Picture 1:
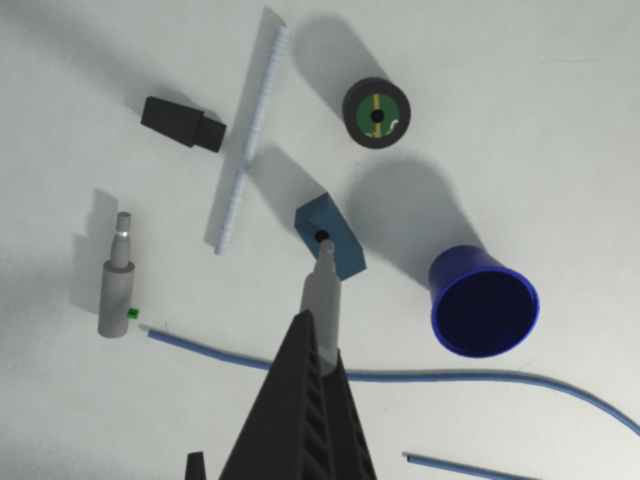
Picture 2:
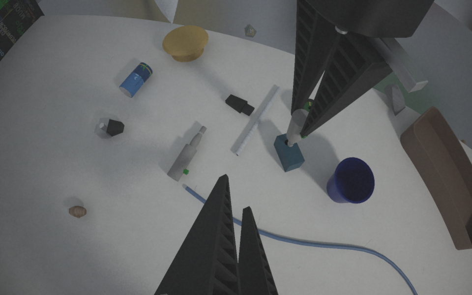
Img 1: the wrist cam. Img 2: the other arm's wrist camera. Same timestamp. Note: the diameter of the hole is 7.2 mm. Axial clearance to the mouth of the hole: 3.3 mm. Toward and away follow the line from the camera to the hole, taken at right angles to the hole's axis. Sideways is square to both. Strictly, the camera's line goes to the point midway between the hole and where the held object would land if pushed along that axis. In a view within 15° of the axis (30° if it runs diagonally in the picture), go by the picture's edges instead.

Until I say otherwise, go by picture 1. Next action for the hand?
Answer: Swing the held part's back end 5° right and 8° closer to the camera, pivoting on its tip. Shift the held part 2 mm left and 3 mm closer to the camera. Then push it straight in.
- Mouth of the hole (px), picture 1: (322, 236)
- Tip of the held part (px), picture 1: (327, 245)
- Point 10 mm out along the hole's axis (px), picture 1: (322, 245)
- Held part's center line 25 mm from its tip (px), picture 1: (323, 276)
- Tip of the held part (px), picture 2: (290, 144)
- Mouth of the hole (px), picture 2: (287, 142)
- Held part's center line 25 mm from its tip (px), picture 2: (293, 136)
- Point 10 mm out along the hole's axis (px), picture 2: (289, 138)
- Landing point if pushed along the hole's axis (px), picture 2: (289, 145)
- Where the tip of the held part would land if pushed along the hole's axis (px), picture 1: (327, 242)
